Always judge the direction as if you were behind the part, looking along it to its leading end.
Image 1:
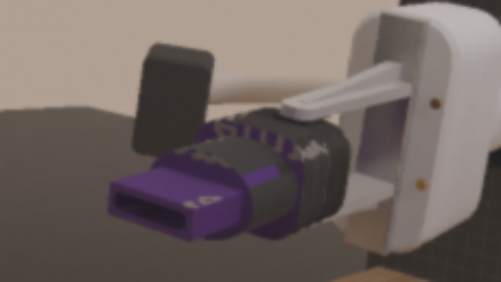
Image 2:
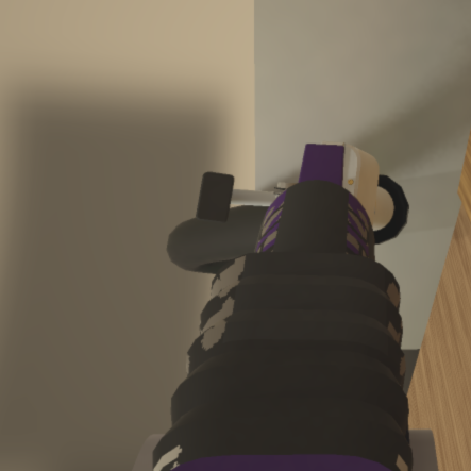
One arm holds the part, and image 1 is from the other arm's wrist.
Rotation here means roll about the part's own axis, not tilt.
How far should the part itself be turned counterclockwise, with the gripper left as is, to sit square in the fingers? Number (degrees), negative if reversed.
2
